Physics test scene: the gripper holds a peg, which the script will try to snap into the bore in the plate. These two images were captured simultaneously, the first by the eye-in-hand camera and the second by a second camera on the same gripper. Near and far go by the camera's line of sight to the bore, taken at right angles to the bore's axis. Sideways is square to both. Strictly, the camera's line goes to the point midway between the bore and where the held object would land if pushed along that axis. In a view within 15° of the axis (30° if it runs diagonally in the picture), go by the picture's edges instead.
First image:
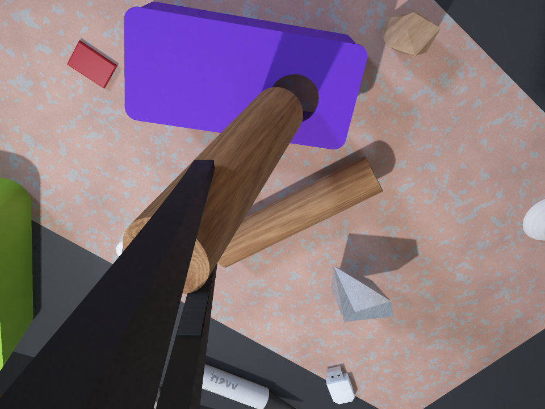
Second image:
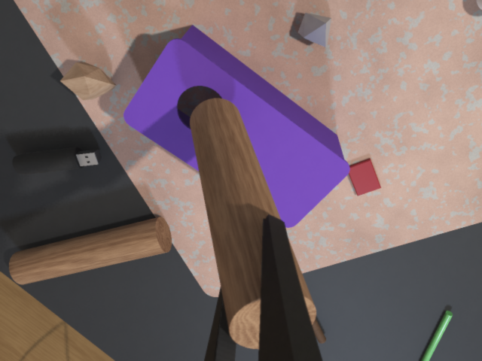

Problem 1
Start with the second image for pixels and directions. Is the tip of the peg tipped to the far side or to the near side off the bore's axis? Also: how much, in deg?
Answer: 1° to the near side

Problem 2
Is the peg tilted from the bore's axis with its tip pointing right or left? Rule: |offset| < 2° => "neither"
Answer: Left

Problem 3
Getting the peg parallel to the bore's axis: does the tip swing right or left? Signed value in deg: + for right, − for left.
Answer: 16

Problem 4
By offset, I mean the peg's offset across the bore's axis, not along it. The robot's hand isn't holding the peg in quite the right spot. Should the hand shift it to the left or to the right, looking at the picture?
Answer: It should shift it to the left.

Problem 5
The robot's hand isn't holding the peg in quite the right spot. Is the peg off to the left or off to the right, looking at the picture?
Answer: It's off to the right.
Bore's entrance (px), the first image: (293, 99)
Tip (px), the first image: (277, 112)
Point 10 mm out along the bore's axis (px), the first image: (294, 106)
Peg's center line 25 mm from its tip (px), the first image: (262, 132)
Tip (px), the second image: (215, 121)
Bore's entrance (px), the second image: (201, 109)
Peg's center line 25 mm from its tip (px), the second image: (223, 150)
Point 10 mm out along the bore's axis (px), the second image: (198, 117)
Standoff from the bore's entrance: 11.4 mm
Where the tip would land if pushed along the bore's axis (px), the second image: (218, 112)
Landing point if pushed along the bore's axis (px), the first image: (277, 105)
